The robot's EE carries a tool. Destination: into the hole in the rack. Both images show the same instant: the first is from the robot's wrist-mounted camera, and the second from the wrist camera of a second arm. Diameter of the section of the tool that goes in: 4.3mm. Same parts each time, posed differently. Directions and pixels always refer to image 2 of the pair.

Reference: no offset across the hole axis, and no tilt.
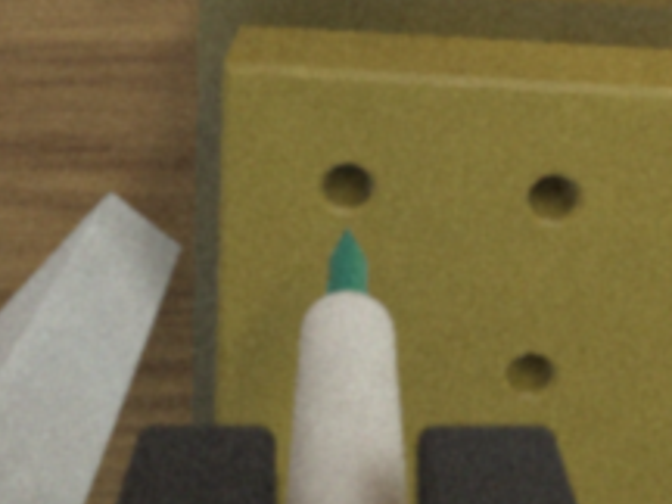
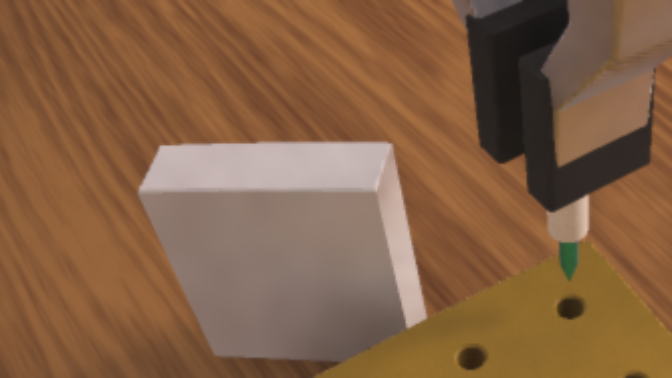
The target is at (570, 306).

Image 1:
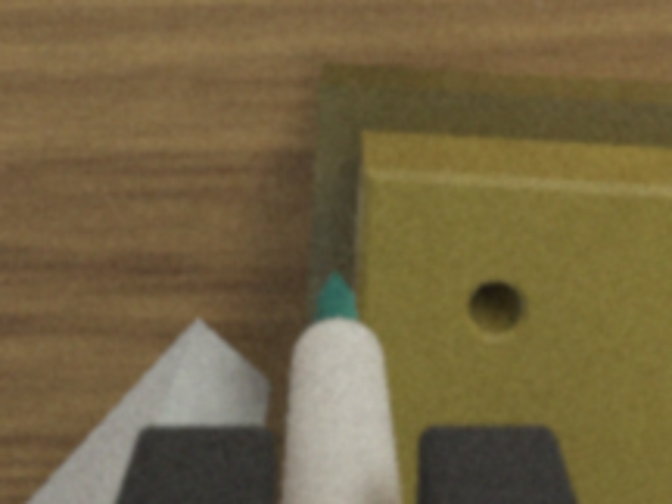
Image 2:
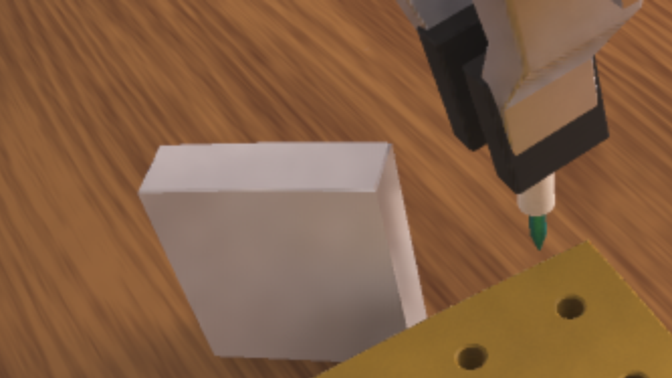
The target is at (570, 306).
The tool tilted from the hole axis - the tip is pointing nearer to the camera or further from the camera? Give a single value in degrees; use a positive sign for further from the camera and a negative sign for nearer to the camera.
2

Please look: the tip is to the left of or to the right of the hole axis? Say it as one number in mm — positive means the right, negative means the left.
-7

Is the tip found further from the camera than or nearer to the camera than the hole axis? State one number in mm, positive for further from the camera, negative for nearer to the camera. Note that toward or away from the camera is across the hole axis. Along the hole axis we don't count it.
19

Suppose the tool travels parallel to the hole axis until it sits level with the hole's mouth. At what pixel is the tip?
(539, 250)

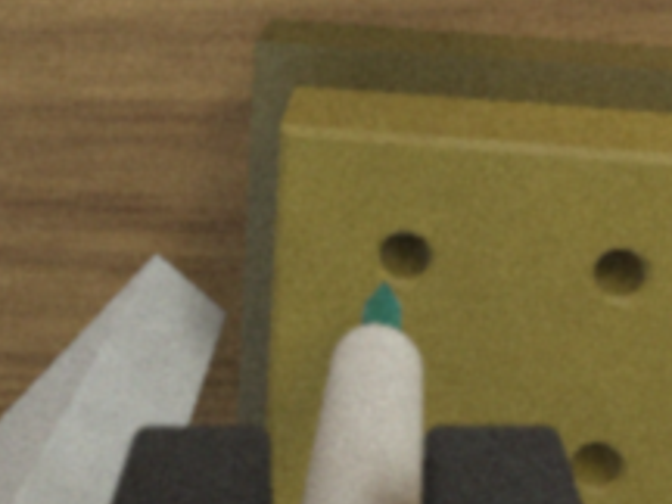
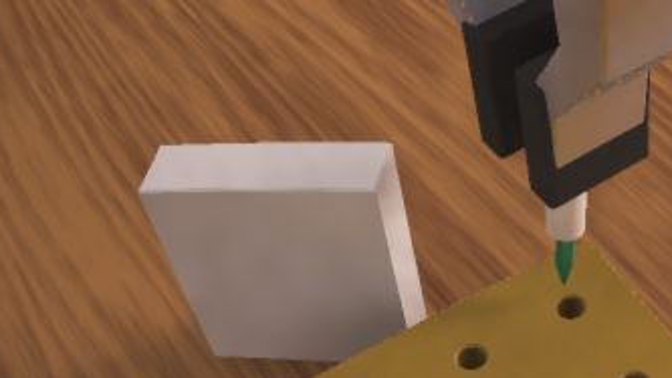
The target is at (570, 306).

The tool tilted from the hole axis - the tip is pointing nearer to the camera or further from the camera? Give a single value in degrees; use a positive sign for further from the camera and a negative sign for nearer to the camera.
-5

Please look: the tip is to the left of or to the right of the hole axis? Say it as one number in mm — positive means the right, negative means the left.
-1

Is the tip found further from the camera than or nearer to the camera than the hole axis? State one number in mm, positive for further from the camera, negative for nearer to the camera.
2

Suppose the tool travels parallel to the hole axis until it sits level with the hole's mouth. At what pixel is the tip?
(564, 300)

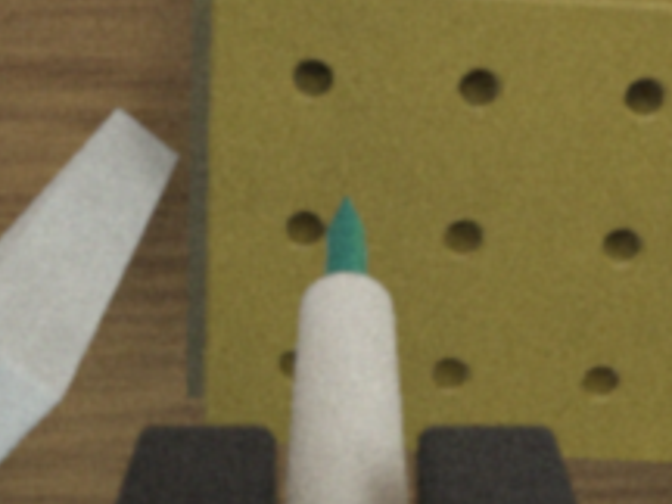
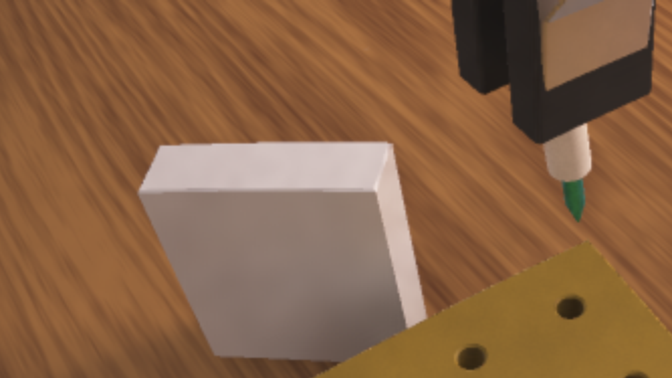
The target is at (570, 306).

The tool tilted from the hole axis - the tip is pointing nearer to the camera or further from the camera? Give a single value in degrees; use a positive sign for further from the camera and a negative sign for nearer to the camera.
4

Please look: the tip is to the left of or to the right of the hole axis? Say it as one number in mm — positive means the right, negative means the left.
2

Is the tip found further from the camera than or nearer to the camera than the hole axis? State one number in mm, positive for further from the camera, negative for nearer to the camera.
-5

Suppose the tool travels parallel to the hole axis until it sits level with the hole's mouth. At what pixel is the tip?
(579, 323)

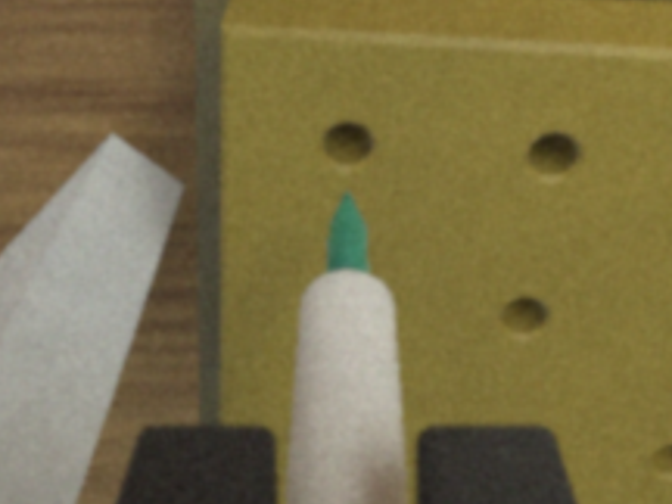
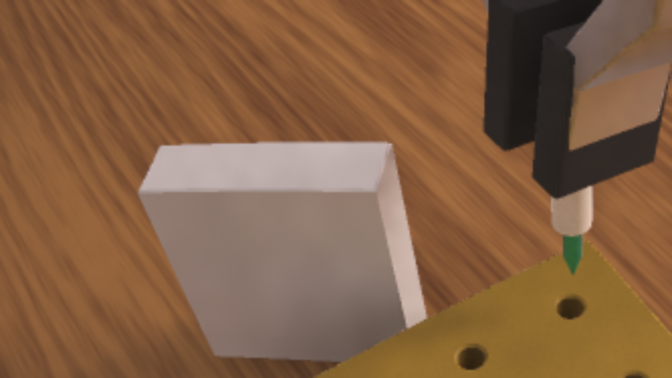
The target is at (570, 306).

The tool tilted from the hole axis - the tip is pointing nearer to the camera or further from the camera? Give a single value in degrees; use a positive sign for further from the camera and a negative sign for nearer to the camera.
0

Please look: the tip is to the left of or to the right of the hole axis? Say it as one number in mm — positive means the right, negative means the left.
1

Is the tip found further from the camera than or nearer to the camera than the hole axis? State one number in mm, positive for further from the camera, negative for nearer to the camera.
1

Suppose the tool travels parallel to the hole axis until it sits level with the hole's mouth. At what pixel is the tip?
(573, 304)
